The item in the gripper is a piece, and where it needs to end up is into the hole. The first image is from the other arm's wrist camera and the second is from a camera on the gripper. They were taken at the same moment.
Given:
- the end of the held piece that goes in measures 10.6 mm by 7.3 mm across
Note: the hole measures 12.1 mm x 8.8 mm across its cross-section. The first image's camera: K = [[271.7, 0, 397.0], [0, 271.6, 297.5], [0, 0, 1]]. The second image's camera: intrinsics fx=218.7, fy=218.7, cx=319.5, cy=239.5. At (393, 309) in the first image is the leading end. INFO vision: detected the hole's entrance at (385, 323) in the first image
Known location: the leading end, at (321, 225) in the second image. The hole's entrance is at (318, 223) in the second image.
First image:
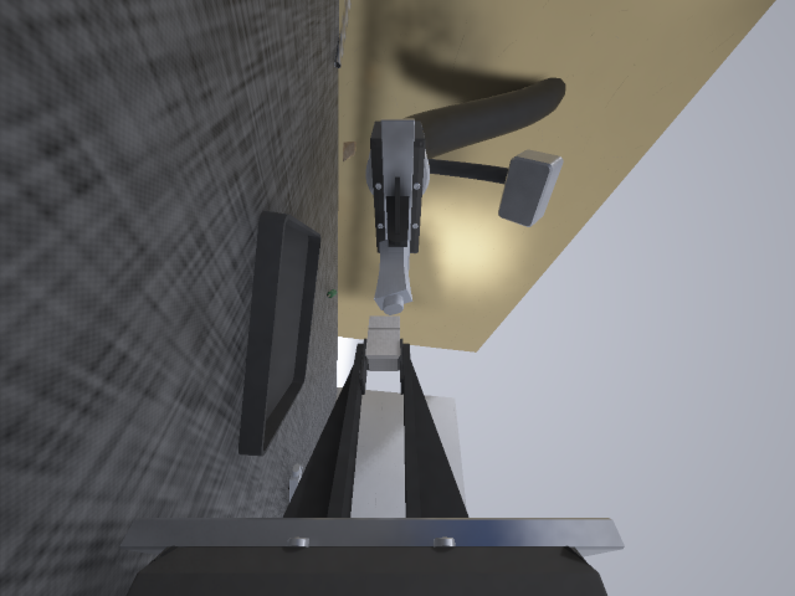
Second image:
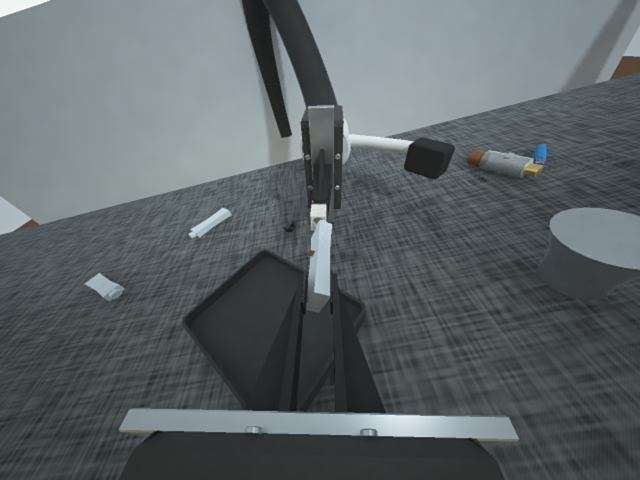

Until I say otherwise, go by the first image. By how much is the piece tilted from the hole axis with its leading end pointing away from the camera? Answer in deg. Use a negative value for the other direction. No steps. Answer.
0

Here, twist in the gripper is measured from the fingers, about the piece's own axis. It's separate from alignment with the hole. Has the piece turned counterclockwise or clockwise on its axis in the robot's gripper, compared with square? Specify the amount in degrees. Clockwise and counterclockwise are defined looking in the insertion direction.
clockwise, 22°

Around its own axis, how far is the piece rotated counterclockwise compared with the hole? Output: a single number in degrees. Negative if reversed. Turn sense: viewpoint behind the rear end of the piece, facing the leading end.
-22

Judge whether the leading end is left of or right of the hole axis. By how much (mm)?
right, 4 mm

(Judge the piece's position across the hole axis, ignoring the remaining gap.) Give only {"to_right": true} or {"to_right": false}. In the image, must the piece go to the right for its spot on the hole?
{"to_right": false}

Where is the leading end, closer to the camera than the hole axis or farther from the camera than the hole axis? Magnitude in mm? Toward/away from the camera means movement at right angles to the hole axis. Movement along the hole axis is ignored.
closer, 3 mm

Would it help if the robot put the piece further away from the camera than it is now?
Yes
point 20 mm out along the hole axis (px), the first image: (386, 296)
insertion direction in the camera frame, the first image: [0.00, 0.68, -0.74]
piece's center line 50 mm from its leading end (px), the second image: (318, 281)
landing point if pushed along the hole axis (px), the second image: (322, 219)
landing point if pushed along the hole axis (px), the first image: (393, 319)

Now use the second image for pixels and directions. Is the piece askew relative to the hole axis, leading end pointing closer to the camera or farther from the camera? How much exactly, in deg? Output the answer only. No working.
0°

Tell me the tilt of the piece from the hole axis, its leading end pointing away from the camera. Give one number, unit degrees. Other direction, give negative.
0

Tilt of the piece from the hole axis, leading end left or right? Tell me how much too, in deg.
0°

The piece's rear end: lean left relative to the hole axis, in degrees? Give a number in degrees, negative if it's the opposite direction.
0
